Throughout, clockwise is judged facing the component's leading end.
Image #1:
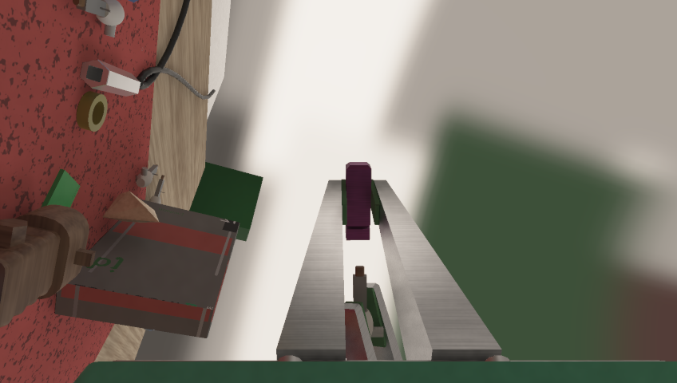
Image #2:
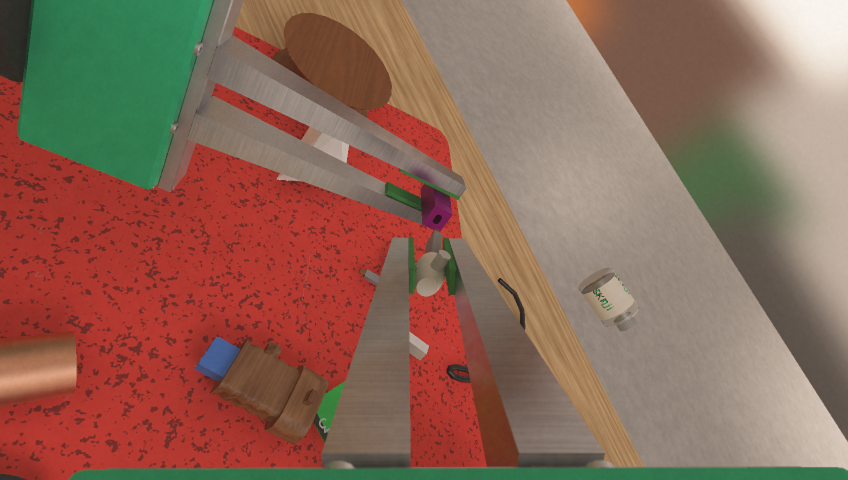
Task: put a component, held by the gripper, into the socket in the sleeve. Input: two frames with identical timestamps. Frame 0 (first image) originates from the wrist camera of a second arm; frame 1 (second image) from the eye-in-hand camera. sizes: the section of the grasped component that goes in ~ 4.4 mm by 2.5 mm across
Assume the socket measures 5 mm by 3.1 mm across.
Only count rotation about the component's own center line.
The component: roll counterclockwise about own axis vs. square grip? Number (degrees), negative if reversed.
27
